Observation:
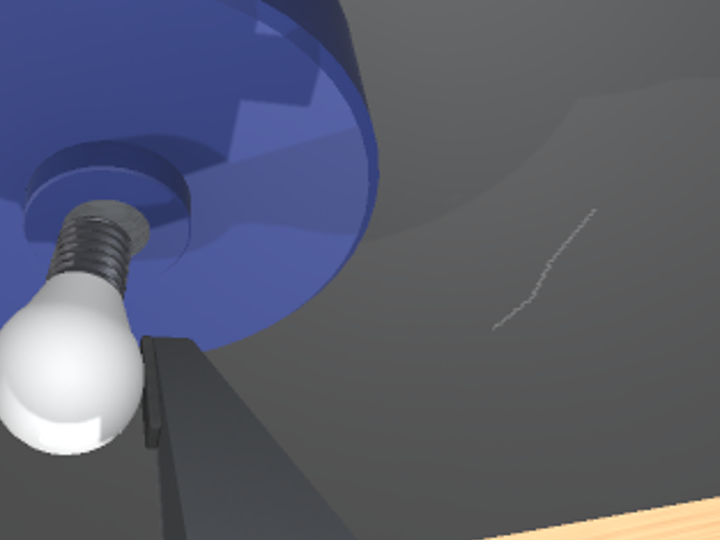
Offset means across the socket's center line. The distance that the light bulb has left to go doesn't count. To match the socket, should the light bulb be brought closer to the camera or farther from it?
Closer

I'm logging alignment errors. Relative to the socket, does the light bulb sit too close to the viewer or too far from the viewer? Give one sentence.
It sits too far from the viewer.

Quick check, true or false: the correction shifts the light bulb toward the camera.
True

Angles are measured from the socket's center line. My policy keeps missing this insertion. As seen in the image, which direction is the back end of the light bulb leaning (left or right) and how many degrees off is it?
Left, 6 degrees

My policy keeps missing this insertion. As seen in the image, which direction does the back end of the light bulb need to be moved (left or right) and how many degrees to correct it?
Right, 6 degrees

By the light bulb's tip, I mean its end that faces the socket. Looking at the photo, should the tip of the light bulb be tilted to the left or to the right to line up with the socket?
To the left.

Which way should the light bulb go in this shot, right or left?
It should go right.

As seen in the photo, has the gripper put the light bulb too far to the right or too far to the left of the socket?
It has put it too far to the left.

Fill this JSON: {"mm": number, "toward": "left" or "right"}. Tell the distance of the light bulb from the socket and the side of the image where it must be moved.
{"mm": 1.5, "toward": "right"}
